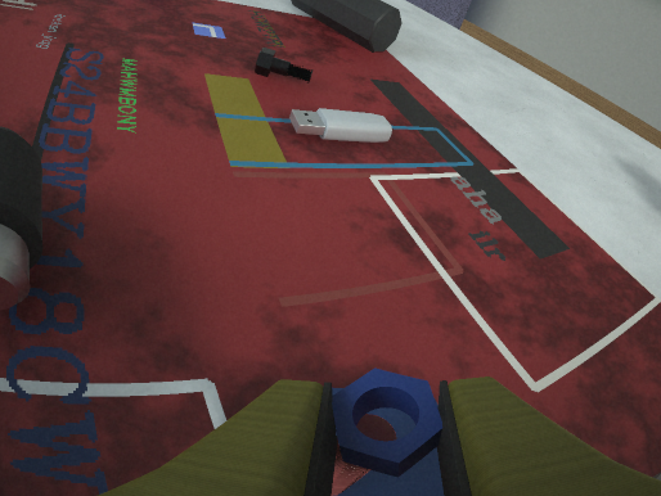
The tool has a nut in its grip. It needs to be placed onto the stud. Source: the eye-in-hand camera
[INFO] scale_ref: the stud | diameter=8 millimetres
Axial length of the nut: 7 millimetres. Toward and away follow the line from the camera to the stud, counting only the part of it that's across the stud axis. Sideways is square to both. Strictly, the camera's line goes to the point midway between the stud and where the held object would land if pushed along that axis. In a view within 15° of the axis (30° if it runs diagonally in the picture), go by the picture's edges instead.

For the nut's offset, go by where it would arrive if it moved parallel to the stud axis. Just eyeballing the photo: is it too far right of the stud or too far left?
It's too far right.
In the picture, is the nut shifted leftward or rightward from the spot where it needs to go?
It's shifted rightward.
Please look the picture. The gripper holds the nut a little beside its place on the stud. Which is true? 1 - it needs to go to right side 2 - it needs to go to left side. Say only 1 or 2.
2
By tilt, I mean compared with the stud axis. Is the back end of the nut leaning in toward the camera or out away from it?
toward
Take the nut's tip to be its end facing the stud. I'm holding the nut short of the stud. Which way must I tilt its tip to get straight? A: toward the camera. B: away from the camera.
A
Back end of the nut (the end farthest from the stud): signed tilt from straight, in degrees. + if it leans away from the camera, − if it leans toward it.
-13°
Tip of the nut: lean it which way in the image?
Left
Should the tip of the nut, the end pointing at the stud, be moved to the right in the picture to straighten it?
No
